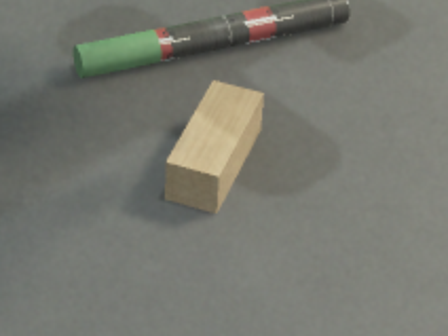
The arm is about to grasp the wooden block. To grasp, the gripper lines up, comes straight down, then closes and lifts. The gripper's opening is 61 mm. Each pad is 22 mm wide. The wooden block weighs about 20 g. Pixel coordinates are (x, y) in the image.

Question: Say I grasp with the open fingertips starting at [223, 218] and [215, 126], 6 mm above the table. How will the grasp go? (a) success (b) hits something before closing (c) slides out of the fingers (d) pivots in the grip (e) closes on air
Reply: b
